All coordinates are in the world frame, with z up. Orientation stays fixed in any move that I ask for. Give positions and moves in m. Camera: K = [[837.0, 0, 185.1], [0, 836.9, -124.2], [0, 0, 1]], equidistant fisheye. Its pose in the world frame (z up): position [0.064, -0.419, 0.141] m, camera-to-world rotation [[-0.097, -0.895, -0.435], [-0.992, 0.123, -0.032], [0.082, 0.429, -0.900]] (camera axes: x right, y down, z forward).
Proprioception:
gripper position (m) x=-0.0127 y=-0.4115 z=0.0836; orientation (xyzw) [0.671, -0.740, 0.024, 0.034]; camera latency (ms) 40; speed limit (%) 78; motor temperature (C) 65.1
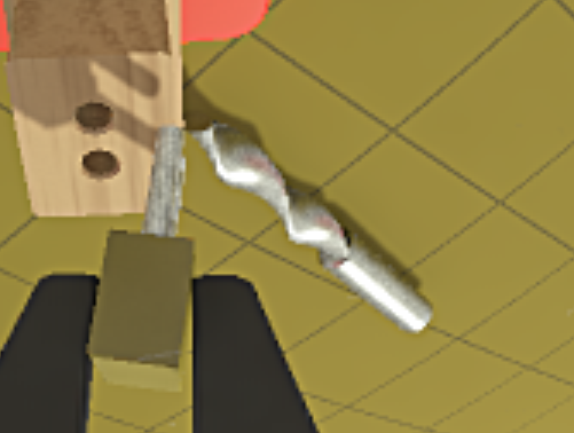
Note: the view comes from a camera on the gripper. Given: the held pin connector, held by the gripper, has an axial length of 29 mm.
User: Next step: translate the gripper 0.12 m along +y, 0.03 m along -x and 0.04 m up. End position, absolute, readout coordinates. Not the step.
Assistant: x=-0.0427 y=-0.2915 z=0.1236

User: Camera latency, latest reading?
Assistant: 40 ms

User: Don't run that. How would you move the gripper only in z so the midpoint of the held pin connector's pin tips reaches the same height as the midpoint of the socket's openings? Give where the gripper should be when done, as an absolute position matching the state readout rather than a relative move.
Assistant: x=-0.0127 y=-0.4115 z=0.0814
